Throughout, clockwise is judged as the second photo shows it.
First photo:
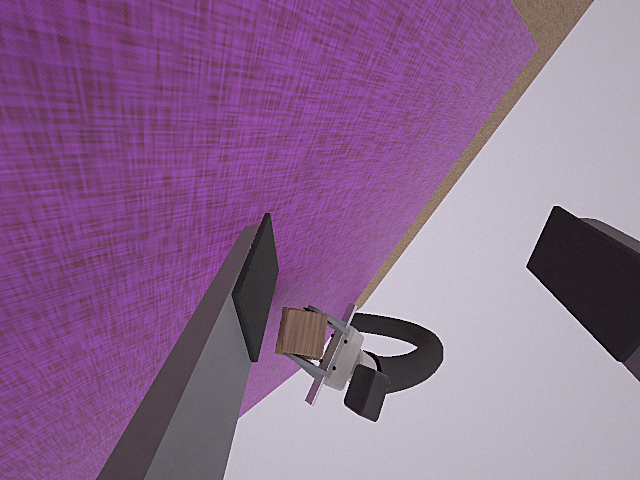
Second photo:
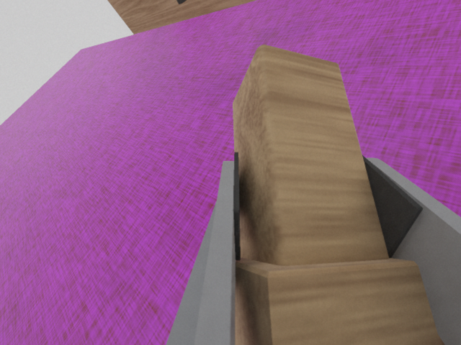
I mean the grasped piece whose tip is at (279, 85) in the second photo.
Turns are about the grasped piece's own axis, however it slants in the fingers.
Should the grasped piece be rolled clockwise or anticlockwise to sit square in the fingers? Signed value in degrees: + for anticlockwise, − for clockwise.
19
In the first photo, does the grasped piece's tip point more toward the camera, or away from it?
Toward
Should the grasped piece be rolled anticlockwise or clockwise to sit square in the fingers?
Anticlockwise
